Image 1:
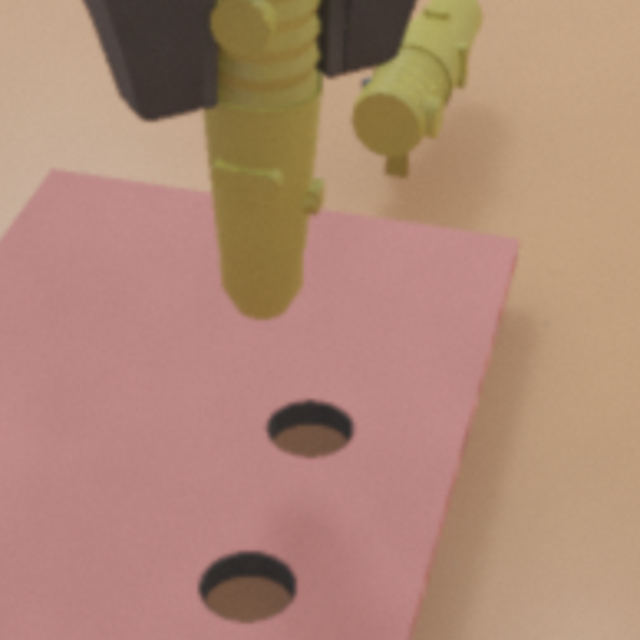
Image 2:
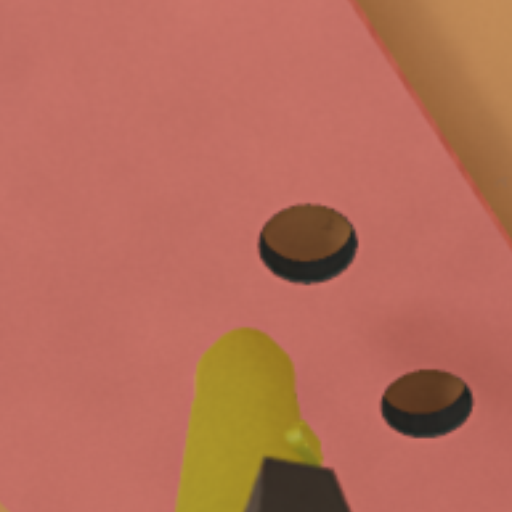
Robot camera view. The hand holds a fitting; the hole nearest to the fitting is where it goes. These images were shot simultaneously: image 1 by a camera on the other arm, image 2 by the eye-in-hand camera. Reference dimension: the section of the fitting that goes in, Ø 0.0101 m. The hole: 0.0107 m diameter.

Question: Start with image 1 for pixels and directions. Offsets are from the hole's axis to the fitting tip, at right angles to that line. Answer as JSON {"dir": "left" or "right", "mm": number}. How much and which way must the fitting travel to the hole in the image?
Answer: {"dir": "right", "mm": 6}
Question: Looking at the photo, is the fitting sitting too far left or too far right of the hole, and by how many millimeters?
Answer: Too far left, 6 mm
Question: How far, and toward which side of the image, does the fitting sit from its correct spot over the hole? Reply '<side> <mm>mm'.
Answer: left 6mm
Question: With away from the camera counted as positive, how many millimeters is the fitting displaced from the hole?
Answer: 4 mm
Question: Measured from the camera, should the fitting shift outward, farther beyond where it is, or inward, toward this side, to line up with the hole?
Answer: Inward
